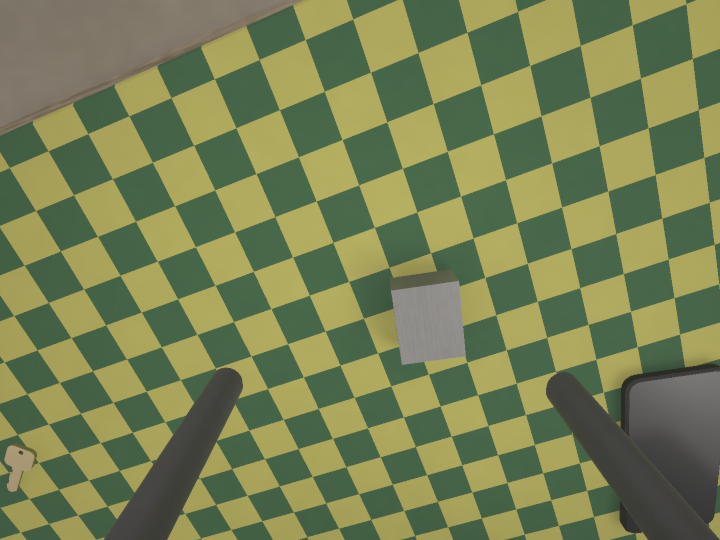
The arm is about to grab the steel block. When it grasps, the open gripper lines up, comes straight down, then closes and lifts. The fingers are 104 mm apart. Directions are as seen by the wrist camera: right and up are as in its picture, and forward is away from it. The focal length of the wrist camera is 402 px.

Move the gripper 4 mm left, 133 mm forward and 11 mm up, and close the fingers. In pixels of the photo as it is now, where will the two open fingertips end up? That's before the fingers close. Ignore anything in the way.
[294, 310] and [448, 312]

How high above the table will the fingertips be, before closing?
9 mm

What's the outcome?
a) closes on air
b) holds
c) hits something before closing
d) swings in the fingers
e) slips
c

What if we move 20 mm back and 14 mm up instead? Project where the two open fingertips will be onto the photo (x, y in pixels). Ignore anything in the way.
[226, 352] and [576, 357]

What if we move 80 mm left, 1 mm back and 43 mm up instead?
[11, 257] and [310, 260]
